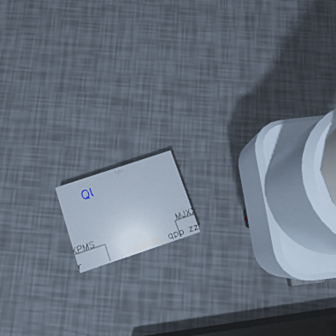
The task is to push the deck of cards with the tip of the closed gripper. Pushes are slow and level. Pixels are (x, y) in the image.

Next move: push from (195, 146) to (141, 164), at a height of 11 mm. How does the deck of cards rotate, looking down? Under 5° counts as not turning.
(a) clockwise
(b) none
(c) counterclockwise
c
